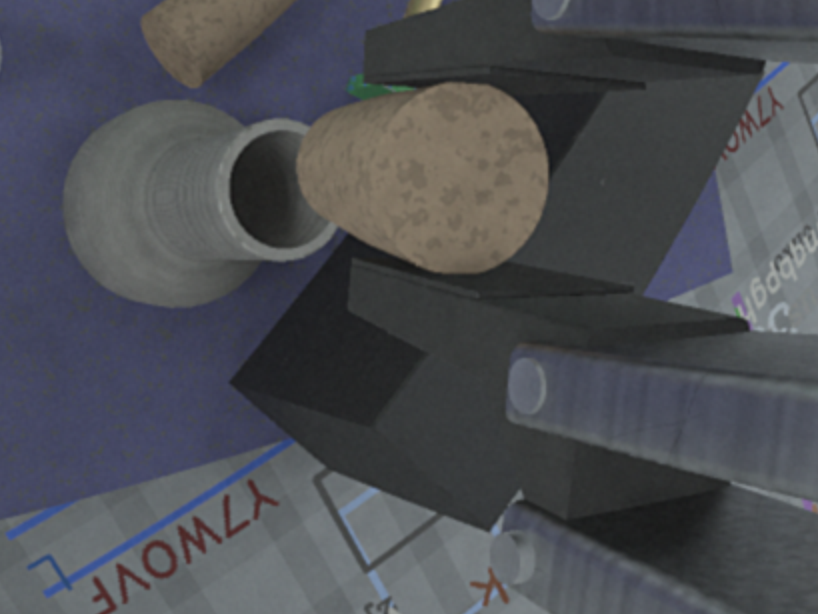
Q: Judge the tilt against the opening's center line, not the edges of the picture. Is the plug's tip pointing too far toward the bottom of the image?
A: No
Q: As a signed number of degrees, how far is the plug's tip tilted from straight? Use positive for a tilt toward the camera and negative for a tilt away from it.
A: -10°
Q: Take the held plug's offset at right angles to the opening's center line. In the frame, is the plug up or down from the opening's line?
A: It's up from the line in the frame.
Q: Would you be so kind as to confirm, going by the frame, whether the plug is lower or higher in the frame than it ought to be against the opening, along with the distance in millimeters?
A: Higher, 1.9 mm
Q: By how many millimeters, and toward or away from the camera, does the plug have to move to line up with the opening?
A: 2.9 mm away from the camera.
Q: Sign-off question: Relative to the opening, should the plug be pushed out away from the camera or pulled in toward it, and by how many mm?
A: Out away from the camera, 2.9 mm
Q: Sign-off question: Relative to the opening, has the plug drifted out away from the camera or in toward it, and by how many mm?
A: In toward the camera, 2.9 mm
